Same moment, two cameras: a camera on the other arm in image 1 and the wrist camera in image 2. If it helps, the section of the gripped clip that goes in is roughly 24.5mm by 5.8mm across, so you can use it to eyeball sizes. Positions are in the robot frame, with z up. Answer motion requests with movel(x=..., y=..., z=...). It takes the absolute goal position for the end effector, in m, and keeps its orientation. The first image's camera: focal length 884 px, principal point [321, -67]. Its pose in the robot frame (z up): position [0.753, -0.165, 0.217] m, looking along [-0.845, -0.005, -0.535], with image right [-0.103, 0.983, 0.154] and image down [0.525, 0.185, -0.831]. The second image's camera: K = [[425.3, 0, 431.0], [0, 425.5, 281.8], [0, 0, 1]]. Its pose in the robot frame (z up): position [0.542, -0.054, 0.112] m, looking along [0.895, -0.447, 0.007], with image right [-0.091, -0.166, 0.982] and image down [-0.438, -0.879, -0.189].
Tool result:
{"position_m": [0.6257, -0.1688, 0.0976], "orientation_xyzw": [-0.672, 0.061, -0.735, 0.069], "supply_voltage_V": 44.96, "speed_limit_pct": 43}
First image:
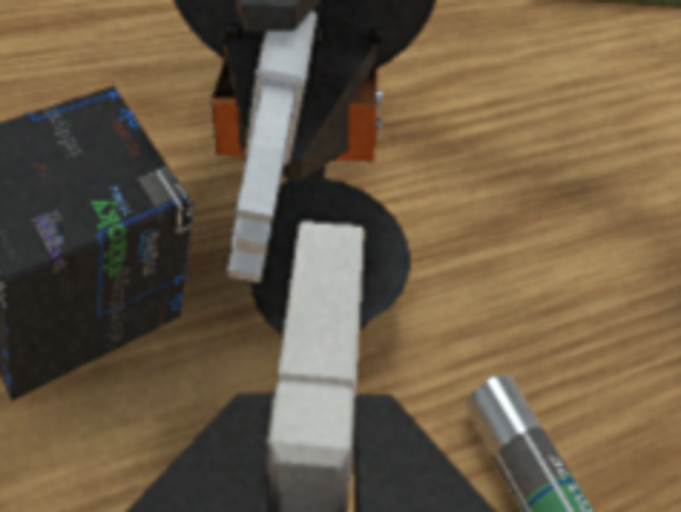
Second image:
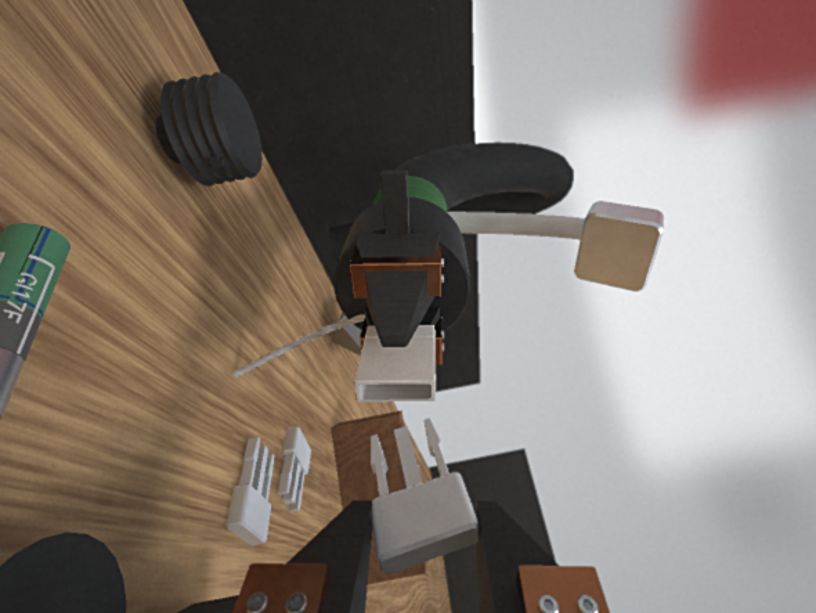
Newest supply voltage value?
44.96 V
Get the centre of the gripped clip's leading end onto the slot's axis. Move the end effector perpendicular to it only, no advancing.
movel(x=0.6256, y=-0.1545, z=0.0977)
